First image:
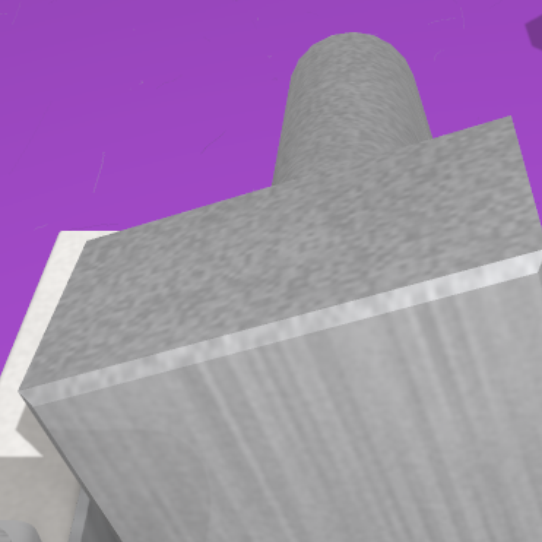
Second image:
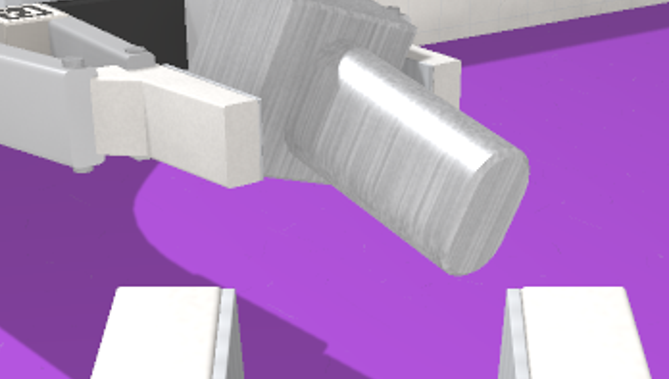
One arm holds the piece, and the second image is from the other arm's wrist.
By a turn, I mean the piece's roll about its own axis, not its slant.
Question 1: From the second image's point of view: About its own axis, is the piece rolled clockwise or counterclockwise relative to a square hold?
clockwise
